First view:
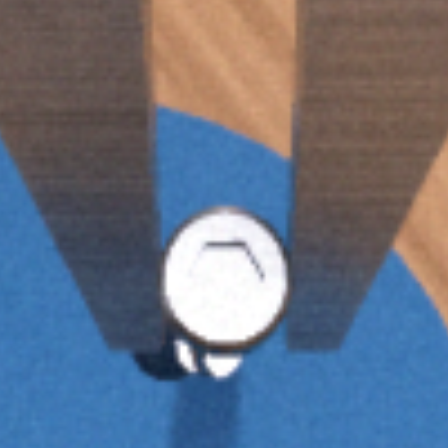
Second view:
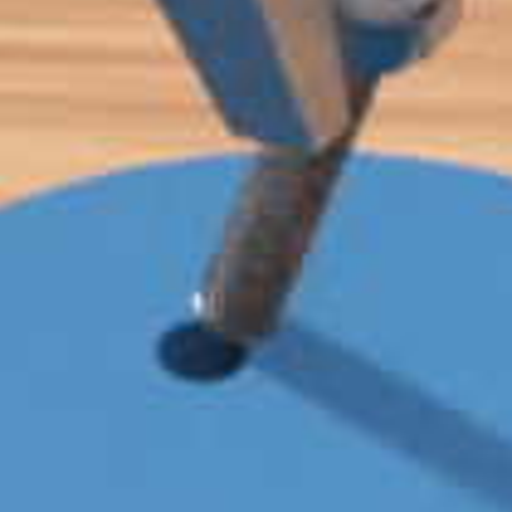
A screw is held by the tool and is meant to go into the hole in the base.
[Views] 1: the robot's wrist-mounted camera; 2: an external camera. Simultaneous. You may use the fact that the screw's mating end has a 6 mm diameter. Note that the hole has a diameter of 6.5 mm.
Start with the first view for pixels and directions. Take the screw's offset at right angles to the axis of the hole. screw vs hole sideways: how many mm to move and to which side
3.9 mm, left
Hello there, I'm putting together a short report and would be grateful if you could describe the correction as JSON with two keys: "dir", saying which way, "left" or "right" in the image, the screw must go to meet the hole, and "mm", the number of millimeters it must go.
{"dir": "left", "mm": 3.9}
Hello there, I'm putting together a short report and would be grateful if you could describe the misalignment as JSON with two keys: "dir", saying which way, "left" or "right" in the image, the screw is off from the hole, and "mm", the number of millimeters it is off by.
{"dir": "right", "mm": 3.9}
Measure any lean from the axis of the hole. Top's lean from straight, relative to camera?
16° toward the camera.
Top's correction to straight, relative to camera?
16° away from the camera.
